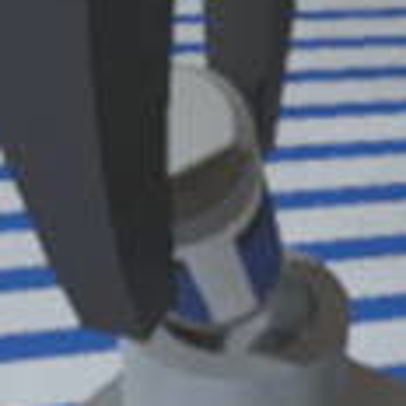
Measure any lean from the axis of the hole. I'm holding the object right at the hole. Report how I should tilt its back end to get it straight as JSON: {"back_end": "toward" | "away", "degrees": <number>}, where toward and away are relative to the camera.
{"back_end": "away", "degrees": 32}

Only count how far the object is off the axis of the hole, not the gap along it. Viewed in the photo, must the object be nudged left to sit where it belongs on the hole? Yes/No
No

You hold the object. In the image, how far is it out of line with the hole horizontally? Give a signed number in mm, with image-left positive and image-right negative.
+2.6 mm

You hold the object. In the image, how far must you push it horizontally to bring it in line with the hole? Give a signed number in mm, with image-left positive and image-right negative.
-2.6 mm

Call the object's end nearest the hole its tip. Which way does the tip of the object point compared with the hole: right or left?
Right

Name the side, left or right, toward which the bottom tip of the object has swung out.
right
